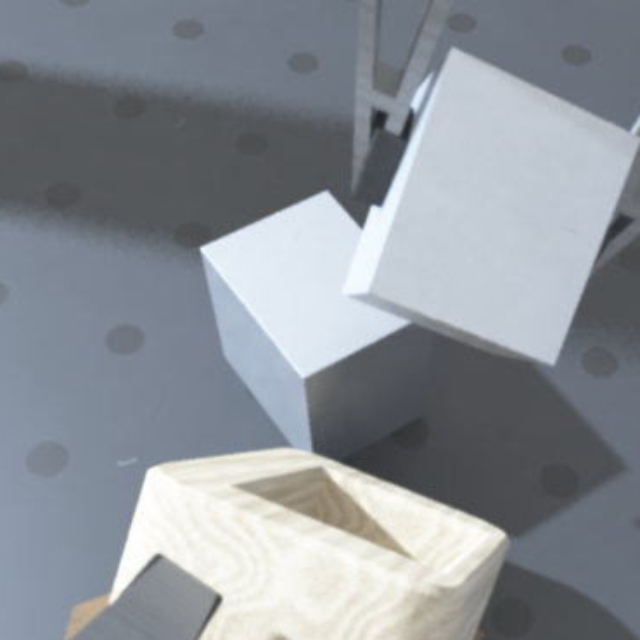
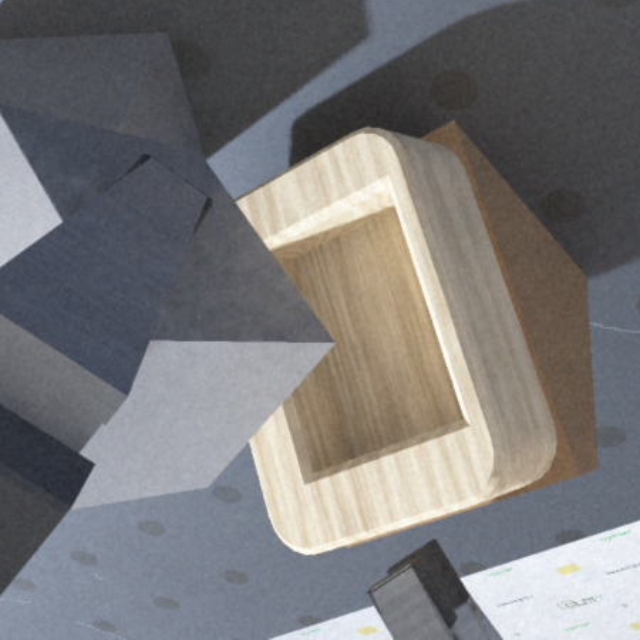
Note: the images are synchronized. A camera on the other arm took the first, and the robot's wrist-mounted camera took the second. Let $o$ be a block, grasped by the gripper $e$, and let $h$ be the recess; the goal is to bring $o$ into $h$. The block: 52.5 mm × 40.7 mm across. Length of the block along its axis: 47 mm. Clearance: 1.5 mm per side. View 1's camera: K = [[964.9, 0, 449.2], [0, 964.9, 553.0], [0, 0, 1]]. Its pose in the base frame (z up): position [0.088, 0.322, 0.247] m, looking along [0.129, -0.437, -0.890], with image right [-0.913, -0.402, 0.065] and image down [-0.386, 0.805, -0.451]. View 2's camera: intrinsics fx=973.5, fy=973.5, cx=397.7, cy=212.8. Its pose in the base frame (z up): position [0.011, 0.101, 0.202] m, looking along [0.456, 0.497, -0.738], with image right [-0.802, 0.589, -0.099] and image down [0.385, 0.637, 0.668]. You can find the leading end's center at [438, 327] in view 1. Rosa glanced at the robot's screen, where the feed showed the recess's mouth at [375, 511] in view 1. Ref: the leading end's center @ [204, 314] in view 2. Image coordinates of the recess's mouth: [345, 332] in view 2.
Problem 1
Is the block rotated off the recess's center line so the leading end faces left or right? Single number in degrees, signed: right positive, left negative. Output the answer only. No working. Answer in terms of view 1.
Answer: -1
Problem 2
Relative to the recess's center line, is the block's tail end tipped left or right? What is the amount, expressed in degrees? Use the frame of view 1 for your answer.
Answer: Right, 1°
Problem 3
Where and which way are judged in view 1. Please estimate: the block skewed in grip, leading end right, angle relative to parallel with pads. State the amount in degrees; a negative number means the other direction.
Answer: -1
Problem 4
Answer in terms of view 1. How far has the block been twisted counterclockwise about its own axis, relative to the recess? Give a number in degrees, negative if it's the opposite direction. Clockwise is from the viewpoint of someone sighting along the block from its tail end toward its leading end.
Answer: 23
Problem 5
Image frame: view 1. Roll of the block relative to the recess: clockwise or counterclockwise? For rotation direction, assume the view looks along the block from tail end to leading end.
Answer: Counterclockwise
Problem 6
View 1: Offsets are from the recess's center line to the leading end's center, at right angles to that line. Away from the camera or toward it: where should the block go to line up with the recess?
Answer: Toward it
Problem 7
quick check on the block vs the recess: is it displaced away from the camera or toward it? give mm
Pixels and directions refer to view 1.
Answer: away from the camera, 5.8 mm
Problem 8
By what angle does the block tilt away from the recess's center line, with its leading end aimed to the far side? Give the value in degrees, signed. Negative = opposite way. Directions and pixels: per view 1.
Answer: -3
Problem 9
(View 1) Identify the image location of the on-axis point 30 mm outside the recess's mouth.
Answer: [419, 386]
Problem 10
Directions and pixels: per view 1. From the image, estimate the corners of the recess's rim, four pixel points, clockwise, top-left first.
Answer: [241, 487], [327, 469], [482, 531], [438, 567]
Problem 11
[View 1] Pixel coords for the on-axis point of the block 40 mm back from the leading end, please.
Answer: [502, 150]
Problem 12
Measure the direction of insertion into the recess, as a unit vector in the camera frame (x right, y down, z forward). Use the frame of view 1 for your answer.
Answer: [-0.34, 0.92, 0.21]
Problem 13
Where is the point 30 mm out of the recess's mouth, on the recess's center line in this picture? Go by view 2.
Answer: [262, 335]
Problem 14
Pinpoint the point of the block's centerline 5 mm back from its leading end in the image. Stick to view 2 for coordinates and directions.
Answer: [185, 313]
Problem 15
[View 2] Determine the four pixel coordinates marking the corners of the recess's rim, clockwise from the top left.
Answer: [248, 257], [384, 185], [460, 419], [308, 474]
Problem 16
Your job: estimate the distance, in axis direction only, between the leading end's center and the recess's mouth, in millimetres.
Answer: 43.5 mm
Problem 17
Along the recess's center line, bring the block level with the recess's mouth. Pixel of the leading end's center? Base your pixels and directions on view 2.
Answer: [333, 311]
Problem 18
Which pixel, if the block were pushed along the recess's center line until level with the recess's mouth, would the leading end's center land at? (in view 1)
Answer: [375, 506]
